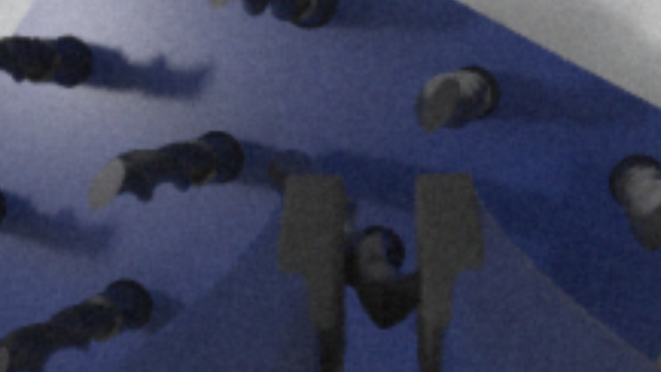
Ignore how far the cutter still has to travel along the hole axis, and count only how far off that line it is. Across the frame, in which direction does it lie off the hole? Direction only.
left
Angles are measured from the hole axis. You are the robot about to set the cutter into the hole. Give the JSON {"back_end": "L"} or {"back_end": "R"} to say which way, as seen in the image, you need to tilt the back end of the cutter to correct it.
{"back_end": "L"}
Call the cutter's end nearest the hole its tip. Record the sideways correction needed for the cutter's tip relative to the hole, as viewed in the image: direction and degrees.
Right, 19°
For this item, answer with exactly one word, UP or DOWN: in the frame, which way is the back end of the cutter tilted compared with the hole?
DOWN
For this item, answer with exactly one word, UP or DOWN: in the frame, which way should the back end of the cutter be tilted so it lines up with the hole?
UP
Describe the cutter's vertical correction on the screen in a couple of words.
Move it down
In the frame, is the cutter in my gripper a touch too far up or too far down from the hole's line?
up
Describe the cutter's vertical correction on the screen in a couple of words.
Move it down
